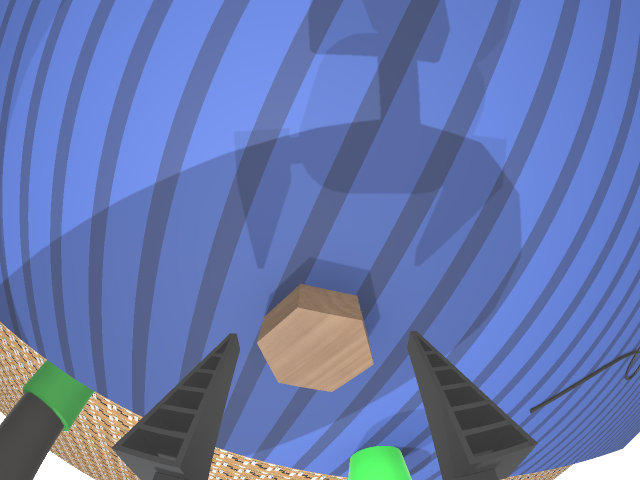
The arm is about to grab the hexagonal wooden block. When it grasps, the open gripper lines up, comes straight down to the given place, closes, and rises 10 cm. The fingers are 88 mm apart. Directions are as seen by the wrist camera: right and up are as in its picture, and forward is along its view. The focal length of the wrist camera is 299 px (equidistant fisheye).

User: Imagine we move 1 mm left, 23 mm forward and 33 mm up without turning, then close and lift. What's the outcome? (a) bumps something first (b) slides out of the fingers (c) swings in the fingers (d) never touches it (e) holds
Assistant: d

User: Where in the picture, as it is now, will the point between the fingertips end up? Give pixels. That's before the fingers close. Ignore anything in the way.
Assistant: [320, 274]
